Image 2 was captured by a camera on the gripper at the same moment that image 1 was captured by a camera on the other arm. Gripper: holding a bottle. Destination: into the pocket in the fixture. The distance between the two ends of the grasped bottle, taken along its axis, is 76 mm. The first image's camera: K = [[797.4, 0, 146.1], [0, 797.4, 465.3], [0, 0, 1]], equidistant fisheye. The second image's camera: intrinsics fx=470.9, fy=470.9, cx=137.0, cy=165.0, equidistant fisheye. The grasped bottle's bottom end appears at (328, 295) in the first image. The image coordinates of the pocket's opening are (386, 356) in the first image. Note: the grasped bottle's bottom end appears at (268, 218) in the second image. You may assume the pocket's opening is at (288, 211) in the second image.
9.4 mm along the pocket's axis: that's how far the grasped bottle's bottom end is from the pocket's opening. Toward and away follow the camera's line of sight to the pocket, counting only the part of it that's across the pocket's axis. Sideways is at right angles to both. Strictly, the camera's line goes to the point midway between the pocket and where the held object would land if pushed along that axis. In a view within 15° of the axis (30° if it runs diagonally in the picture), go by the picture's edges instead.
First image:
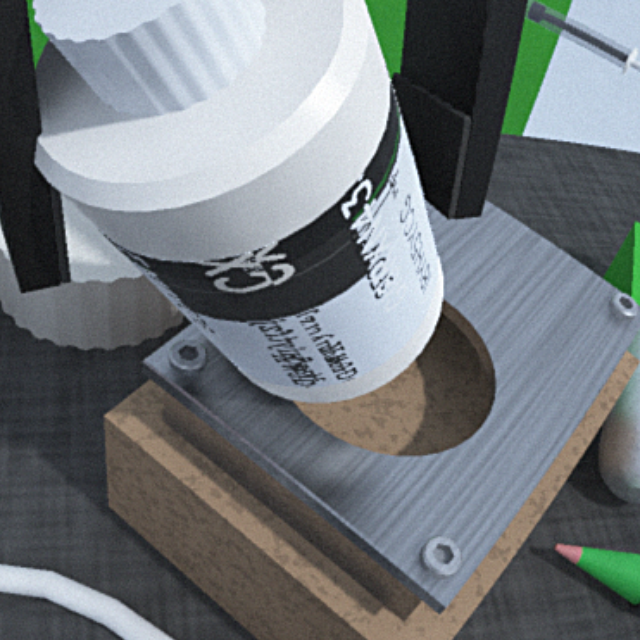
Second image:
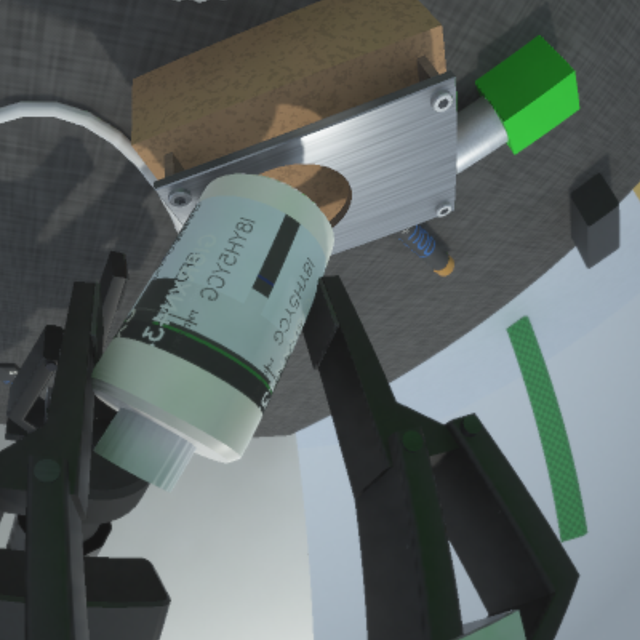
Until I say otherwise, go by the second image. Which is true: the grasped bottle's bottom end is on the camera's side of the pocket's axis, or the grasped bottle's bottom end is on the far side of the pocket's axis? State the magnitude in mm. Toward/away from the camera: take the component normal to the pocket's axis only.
11.4 mm to the camera's side

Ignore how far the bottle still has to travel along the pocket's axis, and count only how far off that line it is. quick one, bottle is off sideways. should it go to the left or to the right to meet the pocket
to the right

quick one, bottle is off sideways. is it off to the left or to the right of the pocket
to the left

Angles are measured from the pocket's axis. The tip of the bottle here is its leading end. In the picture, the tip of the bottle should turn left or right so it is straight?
left

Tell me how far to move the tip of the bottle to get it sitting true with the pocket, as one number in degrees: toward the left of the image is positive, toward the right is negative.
31°

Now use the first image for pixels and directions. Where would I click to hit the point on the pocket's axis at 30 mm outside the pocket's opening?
(434, 231)

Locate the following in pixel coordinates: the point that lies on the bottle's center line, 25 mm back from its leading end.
(286, 222)

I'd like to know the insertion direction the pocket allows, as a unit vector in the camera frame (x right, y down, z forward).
[-0.02, 0.52, 0.85]

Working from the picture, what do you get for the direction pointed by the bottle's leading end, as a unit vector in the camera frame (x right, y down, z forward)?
[0.43, 0.23, 0.87]

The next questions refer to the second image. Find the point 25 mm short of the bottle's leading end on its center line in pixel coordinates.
(233, 292)

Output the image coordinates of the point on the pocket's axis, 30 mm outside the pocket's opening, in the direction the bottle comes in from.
(308, 295)

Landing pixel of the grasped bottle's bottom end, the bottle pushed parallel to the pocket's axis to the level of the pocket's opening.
(263, 193)

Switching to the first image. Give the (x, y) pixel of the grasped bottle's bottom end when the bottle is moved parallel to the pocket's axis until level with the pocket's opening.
(318, 331)

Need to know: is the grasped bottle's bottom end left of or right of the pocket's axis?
left
